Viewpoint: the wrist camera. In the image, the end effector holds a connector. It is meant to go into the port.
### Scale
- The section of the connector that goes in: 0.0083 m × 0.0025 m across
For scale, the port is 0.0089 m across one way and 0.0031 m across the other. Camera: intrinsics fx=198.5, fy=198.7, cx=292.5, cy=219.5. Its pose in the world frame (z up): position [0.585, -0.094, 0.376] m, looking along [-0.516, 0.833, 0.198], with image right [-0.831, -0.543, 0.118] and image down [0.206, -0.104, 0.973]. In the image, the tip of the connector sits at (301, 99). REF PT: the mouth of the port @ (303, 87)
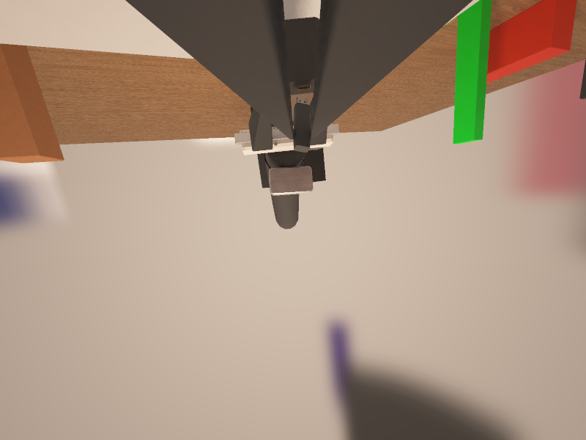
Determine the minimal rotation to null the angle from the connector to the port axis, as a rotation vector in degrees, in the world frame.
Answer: [-1, -10, -3]

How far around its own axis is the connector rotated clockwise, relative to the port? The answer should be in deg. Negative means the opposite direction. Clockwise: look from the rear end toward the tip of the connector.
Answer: 15

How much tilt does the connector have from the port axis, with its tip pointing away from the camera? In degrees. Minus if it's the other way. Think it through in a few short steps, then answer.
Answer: Tip at (301, 99)
30 mm back along its center line: (301, 135)
If it were straight, that would be at (308, 137)
The difference has a component of 2.9 px towards the camera
At about 0.82 px/mm, that's 2.9 / 0.82 = 3.5 mm
Its rear end leans asin(3.5 / 30) = 7° that way, so its tip points away from the camera
Final answer: 7

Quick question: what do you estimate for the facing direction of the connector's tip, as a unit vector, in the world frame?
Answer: [-0.34, 0.30, -0.89]

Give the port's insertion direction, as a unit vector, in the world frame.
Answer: [-0.17, 0.31, -0.94]

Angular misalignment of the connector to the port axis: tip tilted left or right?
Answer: Right

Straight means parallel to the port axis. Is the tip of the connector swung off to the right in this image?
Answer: Yes.

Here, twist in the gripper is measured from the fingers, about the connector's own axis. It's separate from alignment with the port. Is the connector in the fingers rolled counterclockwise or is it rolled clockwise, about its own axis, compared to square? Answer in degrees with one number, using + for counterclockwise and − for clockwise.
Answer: -18

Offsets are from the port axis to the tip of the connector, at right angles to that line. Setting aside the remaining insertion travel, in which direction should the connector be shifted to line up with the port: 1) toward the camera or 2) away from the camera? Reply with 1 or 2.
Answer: 1

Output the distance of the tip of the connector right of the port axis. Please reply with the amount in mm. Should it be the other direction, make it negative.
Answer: -2.6

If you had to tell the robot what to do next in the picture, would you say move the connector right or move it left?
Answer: I'd say move it right.

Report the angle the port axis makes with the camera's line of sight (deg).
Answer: 48°

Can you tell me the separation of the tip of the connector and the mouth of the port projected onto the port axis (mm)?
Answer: 6.6 mm

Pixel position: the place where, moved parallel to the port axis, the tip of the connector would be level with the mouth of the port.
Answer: (300, 90)

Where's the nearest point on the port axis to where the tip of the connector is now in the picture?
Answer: (305, 95)
